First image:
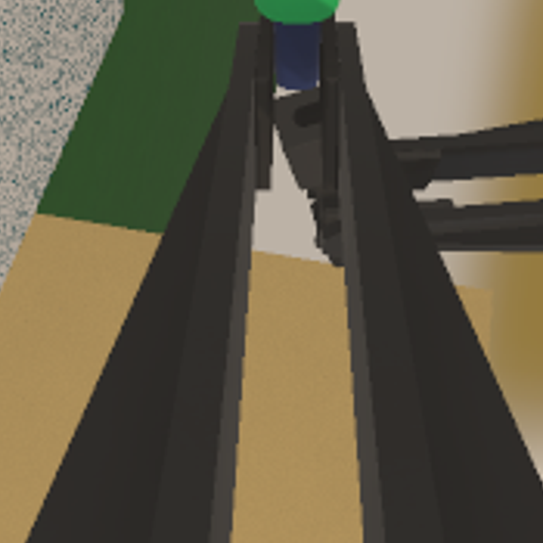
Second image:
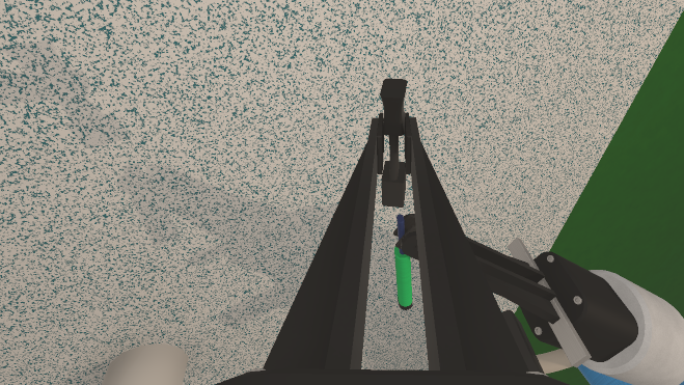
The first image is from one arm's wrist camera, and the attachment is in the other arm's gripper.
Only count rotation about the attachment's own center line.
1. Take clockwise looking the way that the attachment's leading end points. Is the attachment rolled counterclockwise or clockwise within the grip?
Clockwise
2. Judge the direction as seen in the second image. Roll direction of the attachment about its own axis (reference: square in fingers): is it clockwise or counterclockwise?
Clockwise
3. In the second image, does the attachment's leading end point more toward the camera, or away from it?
Away
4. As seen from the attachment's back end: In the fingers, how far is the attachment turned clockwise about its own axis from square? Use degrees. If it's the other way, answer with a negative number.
6
